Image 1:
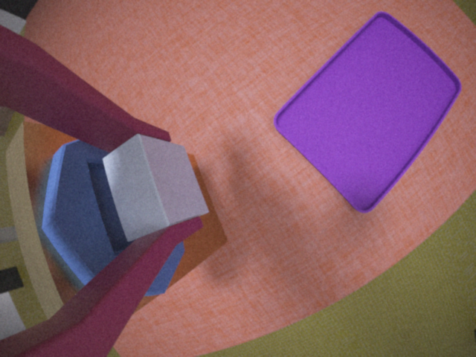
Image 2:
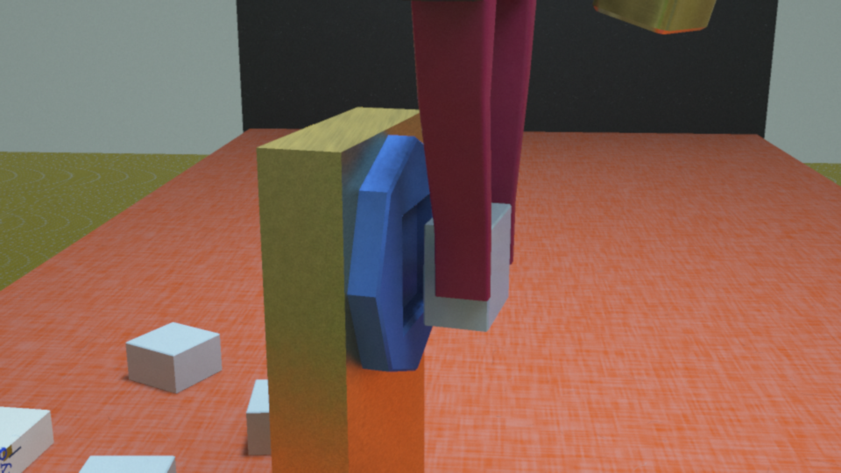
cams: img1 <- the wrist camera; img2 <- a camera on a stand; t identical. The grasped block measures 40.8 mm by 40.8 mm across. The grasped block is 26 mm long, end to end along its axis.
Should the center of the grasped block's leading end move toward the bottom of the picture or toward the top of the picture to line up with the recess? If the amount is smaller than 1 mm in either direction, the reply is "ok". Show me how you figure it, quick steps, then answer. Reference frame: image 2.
Leading end at [437, 260], recess at [420, 259]
Gap along the axis ≈ 7.2 mm
Pushed straight in, it lands at [420, 258]
Its miss has a component of 0.5 px toward the top of the picture
Scale that way ≈ 2.46 px/mm
Offset = 0.5 / 2.46 = 0.2 mm
So: ok

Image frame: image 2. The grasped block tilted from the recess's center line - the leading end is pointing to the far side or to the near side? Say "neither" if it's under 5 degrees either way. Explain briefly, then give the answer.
Leading end at [437, 260]
20 mm back along its center line: [485, 264]
If it were straight, that would be at [485, 264]
The difference has a component of 0.0 px to the near side
At about 0.49 px/mm, that's 0.0 / 0.49 = 0.0 mm
Its tail end leans asin(0.0 / 20) = 0° that way
So: neither

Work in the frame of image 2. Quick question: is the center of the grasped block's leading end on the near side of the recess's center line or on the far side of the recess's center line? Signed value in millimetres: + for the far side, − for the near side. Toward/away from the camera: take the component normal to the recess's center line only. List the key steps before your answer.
Image 2: leading end at [437, 260], recess at [420, 259]
Image 1: leading end at [140, 196], recess at [131, 201]
Let g be the gap along the axis, d the offset away from image 2's camera, and s the offset downward in image 2
s ≈ -0.2 mm
In image 2 it looks 6.9 mm out along the axis: 0.96 g + 0.26 d = 6.9
In image 1 it looks 0.1 mm across the axis (down is positive): -0.85 d + 0.52 s = 0.1
Solving: g = 7.3 mm, d = -0.2 mm
So: -0.2
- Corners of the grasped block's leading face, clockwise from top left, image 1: [103, 160], [150, 164], [172, 225], [127, 240]
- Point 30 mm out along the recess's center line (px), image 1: [172, 179]
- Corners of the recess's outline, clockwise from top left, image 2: [403, 219], [435, 192], [434, 294], [404, 331]
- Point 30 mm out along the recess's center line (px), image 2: [492, 265]
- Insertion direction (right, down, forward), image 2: [-0.96, -0.08, 0.27]
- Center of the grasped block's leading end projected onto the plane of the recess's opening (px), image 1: [131, 201]
